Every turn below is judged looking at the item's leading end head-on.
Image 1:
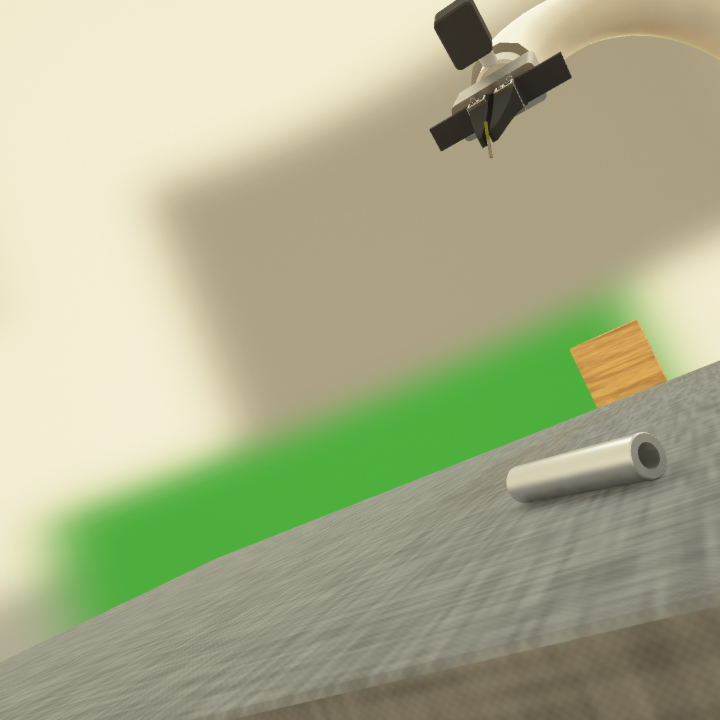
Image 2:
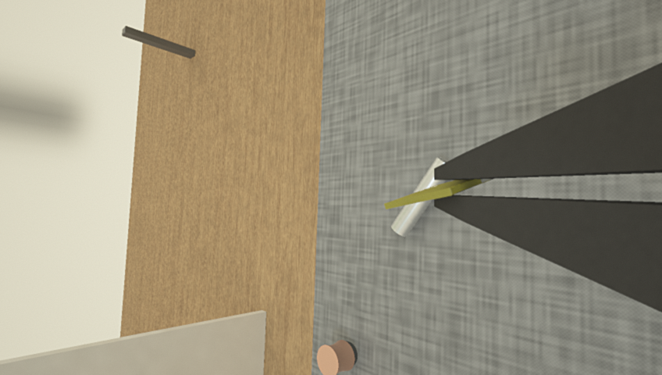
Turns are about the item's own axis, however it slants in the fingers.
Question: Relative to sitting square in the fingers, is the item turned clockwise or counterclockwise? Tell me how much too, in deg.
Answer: 15 degrees clockwise
